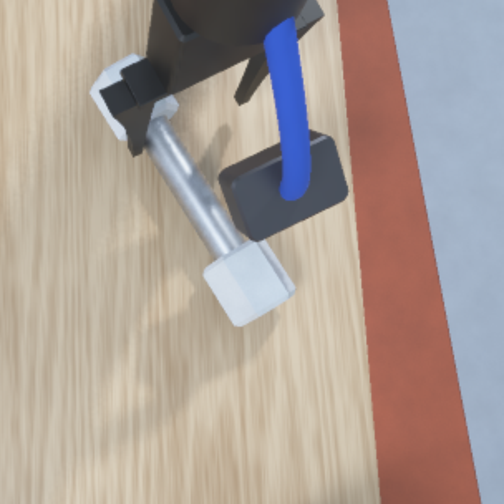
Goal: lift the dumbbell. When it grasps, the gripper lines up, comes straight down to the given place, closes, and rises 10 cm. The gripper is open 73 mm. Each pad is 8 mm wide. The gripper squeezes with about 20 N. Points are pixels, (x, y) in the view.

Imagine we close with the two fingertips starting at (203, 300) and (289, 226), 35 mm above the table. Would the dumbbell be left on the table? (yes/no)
yes
